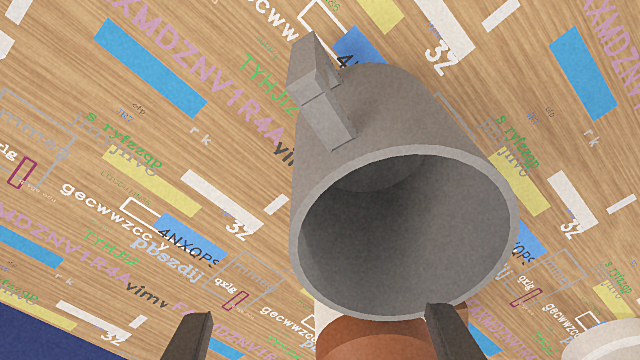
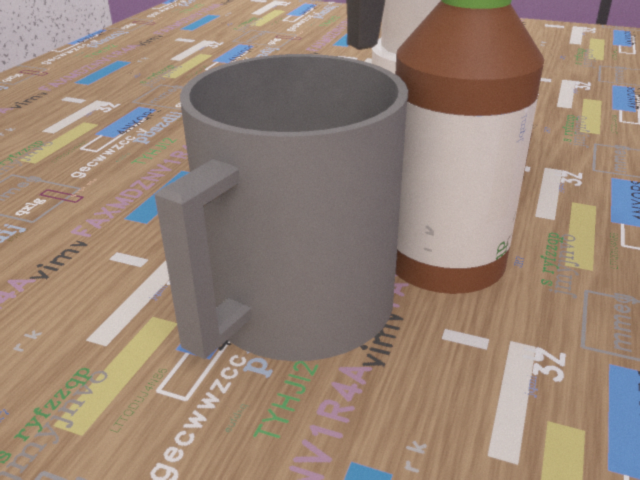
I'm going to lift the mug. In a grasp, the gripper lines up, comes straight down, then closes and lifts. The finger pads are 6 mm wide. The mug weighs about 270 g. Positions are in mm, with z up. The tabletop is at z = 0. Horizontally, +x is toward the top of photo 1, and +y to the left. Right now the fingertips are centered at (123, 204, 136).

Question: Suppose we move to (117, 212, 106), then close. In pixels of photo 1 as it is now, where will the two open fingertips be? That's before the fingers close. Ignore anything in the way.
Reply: (209, 257) and (377, 251)

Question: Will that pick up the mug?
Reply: No

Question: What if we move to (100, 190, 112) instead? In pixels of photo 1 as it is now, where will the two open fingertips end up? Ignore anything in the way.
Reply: (272, 301) and (433, 295)
